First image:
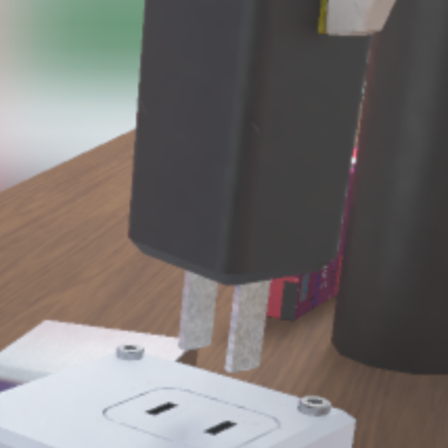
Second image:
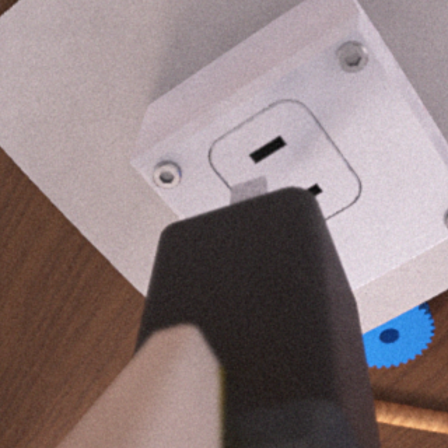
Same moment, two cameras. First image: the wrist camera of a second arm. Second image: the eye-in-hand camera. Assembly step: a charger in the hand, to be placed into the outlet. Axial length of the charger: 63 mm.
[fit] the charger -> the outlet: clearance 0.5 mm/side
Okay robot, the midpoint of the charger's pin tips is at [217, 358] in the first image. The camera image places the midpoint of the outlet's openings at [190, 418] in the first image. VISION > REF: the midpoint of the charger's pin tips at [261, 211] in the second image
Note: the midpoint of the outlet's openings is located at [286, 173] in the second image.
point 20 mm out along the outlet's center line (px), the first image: [199, 306]
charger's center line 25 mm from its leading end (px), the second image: [261, 299]
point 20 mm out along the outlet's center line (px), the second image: [291, 233]
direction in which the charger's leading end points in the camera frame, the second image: [0.01, -0.44, 0.90]
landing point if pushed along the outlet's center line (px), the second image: [261, 183]
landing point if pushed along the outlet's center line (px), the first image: [212, 411]

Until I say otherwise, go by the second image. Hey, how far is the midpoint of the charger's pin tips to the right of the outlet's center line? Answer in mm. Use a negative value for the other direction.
-5.0

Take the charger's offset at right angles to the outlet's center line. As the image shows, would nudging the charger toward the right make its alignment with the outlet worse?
No

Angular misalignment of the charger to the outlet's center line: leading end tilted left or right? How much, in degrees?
1° right

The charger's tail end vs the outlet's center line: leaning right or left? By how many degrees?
1° left

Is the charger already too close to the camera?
No

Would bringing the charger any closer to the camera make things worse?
No

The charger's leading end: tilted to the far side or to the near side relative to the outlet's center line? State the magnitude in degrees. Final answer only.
1° to the far side

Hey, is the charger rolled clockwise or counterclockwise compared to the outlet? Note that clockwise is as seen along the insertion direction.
clockwise

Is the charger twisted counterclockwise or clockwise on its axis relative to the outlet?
clockwise

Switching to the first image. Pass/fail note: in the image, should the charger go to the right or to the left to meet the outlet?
To the left

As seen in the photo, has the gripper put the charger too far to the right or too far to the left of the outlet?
It has put it too far to the right.
